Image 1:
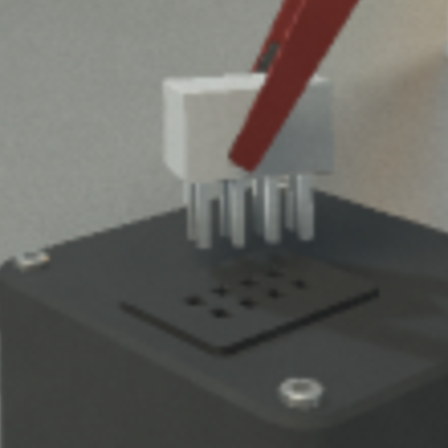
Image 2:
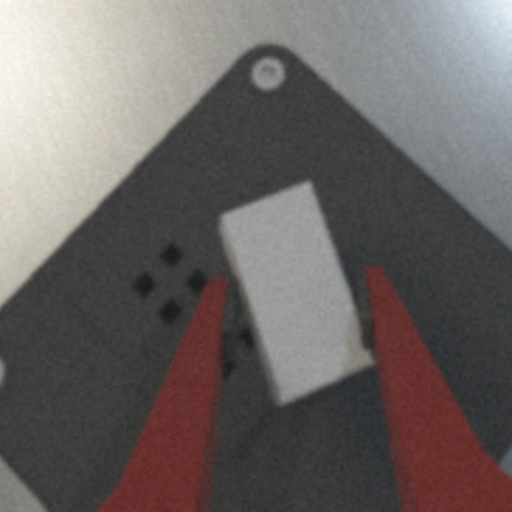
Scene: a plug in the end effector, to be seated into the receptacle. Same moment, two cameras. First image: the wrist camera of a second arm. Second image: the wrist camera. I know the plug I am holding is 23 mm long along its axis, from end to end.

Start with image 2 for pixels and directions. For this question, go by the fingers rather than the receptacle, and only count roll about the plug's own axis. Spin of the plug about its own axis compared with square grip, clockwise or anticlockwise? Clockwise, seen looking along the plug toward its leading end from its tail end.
anticlockwise
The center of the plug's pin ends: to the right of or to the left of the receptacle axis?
right
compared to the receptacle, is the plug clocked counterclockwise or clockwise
clockwise
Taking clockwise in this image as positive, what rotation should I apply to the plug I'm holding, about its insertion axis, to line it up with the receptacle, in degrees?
-27°
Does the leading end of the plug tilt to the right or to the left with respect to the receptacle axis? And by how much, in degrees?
left, 5°
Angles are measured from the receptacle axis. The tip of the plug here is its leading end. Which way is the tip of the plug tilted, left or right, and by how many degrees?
Left, 5 degrees
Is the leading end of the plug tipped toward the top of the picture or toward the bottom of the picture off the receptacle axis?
down
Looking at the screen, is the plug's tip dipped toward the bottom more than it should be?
Yes
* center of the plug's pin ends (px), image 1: (249,238)
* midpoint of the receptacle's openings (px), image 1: (249,291)
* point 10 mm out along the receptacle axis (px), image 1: (251,222)
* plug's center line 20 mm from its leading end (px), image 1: (246,101)
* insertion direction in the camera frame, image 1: [0.01, 0.97, 0.24]
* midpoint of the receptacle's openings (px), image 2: (197,310)
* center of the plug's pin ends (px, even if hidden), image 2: (282,302)
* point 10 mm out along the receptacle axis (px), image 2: (190,308)
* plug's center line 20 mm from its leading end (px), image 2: (294,289)
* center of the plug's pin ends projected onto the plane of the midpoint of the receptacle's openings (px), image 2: (282,303)
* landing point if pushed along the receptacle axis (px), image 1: (249,259)
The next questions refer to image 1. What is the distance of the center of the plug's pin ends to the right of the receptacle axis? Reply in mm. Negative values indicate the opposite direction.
0
